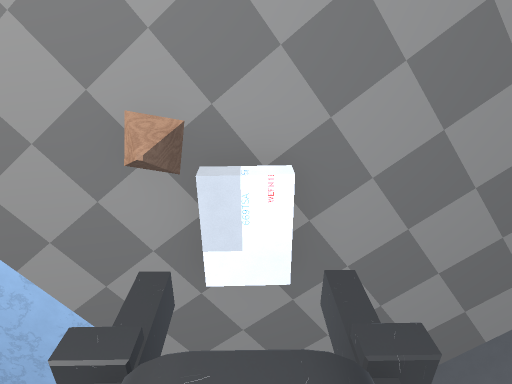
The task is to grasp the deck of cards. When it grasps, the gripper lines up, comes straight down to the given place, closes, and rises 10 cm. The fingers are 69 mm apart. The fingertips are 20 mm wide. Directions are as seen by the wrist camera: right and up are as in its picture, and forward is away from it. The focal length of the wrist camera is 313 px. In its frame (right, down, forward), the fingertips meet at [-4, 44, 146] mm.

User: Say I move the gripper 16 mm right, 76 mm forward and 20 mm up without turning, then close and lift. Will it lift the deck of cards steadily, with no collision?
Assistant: No
